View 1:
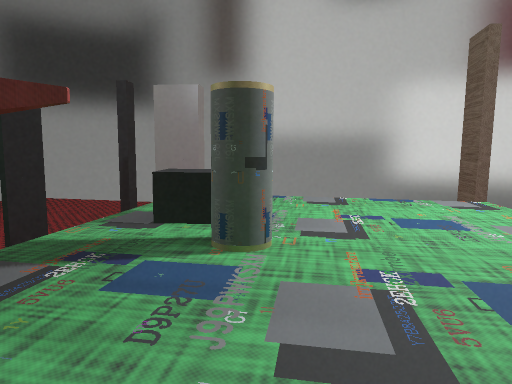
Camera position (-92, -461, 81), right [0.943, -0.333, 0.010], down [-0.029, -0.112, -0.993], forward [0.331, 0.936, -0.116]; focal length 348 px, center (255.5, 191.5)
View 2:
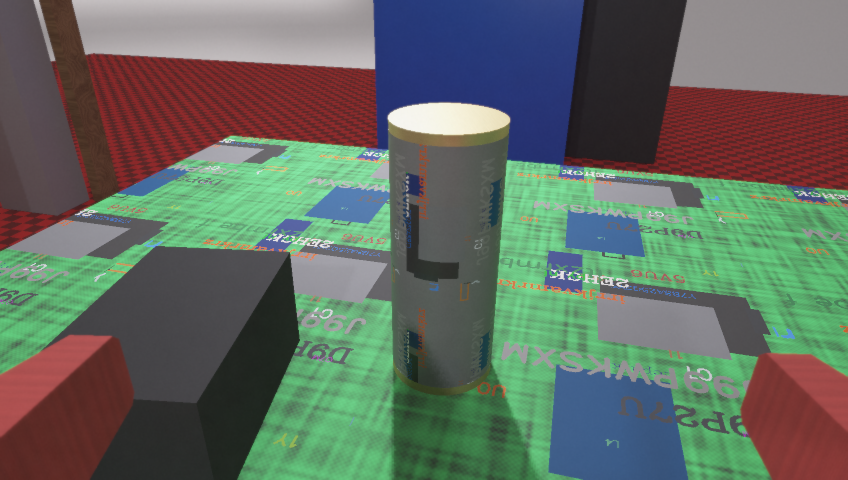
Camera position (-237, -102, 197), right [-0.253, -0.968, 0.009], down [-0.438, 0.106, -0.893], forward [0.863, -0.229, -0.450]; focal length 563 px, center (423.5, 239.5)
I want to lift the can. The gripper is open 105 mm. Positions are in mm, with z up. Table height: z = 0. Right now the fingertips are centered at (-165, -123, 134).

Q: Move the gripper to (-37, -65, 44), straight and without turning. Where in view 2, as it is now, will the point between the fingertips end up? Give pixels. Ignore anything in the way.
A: (209, 369)

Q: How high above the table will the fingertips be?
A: 44 mm

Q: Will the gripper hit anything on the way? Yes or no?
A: Yes

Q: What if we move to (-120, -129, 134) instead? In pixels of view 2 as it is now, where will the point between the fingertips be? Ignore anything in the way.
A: (406, 249)

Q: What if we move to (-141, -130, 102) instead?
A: (432, 412)

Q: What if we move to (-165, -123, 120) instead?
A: (432, 436)

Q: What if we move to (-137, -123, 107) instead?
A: (400, 386)
